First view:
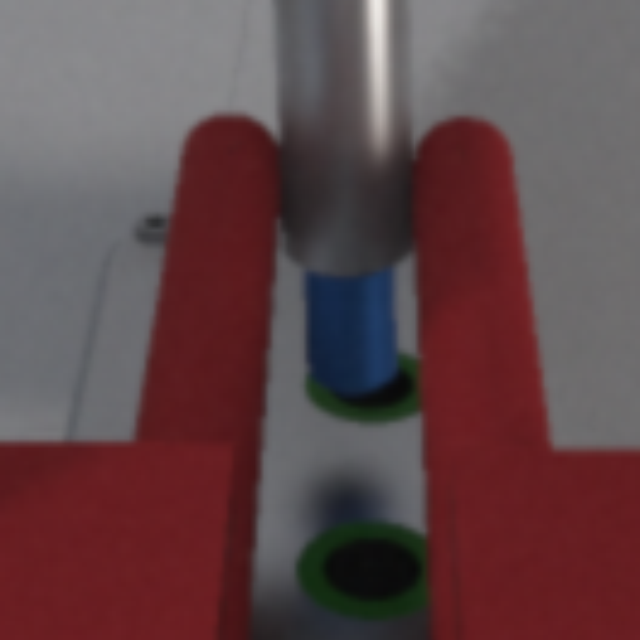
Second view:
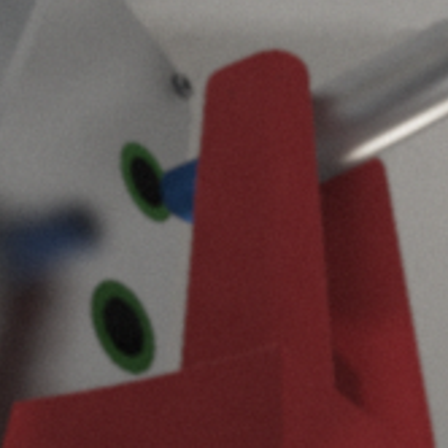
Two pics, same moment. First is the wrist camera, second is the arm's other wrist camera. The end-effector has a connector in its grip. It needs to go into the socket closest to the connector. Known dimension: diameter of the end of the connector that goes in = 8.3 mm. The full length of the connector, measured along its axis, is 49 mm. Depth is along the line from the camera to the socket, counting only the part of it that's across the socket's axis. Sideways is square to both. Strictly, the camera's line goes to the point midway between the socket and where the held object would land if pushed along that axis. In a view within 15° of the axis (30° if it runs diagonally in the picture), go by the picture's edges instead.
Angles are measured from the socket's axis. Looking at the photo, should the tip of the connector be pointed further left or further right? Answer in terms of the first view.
It should be pointed further left.
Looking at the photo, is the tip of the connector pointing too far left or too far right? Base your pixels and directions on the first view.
It's pointing too far right.
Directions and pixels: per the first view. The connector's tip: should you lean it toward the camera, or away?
away
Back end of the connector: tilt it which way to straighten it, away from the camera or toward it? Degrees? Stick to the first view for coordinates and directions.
Toward the camera, 2°
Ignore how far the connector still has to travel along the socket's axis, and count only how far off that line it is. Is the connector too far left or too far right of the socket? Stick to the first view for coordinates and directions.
left
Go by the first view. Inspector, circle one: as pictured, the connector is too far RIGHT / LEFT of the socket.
Left
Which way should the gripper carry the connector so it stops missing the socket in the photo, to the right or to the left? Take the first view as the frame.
It should carry it to the right.
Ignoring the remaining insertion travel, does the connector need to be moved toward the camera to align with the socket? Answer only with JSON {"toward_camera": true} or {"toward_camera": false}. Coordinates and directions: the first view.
{"toward_camera": false}
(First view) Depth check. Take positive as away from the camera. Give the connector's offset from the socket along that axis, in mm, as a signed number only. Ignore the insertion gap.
-8.4
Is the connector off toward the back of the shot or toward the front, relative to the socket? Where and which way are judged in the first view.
Toward the front
